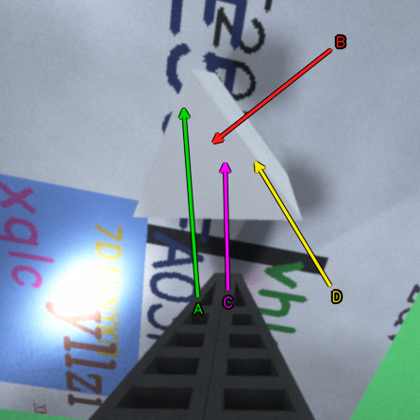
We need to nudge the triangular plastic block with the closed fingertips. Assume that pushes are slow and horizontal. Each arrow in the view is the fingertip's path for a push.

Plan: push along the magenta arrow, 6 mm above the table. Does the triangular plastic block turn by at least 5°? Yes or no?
No
